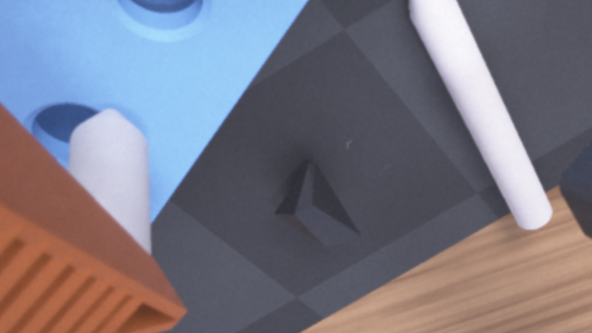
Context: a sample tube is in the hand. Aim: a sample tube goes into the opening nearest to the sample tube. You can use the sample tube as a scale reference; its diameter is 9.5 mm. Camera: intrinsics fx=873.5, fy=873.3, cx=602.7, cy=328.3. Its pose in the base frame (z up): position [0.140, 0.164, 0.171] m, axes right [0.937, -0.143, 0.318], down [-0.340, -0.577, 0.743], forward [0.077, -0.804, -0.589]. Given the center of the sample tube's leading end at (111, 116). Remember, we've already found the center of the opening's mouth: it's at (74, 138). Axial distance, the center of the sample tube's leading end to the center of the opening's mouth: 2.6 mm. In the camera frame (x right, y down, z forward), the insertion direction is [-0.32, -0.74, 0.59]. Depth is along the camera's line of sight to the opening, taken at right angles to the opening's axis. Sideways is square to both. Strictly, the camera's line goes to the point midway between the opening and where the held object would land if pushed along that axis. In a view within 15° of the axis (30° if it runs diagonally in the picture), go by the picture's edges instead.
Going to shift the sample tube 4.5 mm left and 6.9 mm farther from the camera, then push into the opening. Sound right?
Not yet. Tilt the sample tube's back end 6 degrees farther from the camera, pivoting on its leading end. Then make that move, and guide it straight in.
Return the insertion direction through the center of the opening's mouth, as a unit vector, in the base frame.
[0.00, 0.00, -1.00]
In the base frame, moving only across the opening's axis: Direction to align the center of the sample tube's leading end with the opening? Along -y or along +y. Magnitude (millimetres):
-y, 3.2 mm
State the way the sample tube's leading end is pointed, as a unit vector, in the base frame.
[-0.05, -0.09, -1.00]
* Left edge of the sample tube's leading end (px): (101, 114)
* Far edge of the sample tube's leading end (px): (110, 123)
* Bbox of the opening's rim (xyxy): [31, 108, 115, 167]
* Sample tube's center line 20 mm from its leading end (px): (108, 196)
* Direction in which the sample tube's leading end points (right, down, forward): [-0.35, -0.67, 0.65]
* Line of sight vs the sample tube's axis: 30 degrees
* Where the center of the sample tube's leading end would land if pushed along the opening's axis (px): (111, 105)
